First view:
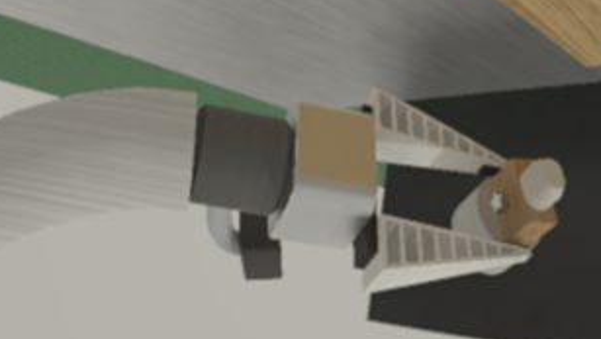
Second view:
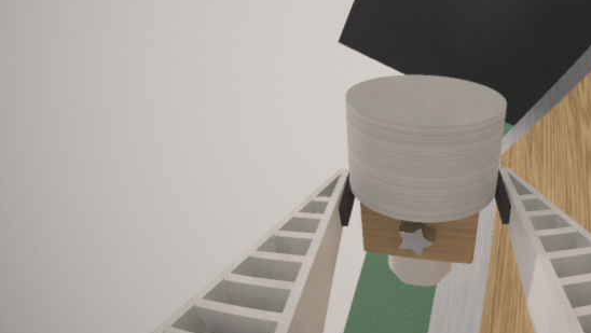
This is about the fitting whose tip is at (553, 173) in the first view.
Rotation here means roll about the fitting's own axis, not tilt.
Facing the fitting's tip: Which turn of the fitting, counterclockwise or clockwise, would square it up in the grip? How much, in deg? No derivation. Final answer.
clockwise, 8.1°
